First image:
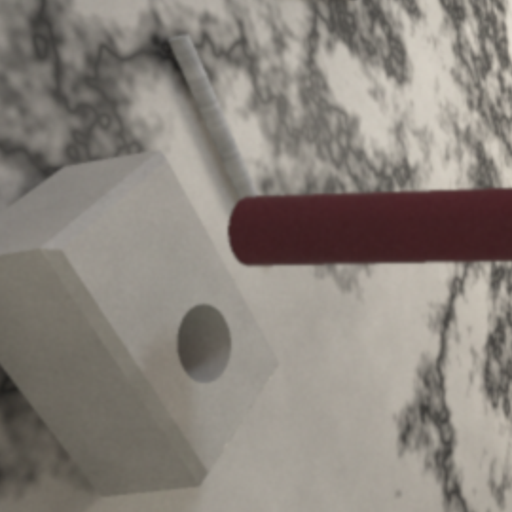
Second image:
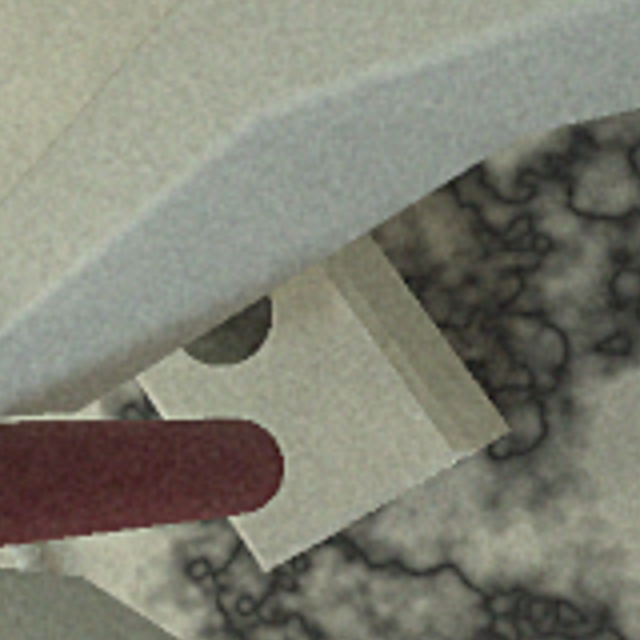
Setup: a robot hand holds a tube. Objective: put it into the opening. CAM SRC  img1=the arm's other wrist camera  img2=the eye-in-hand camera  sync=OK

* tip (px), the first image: (250, 231)
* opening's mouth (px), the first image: (205, 343)
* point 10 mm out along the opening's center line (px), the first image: (245, 337)
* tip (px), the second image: (236, 466)
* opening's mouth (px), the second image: (219, 313)
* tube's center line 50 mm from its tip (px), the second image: (87, 477)
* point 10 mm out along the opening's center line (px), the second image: (195, 318)
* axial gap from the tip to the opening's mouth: 0.0208 m
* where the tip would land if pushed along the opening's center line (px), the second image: (284, 447)
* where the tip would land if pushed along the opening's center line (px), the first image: (162, 245)
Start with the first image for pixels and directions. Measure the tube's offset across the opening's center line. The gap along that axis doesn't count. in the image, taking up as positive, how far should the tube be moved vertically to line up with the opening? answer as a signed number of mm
-22.5 mm
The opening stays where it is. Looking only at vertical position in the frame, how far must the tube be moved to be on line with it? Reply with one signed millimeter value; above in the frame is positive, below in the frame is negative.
-22.5 mm
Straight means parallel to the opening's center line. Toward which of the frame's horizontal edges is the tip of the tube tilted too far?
Toward the top edge
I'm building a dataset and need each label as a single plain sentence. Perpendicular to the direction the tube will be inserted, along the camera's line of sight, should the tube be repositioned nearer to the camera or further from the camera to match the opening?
It should be repositioned further from the camera.
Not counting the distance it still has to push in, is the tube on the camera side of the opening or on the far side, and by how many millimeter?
On the camera side, 9.4 mm.
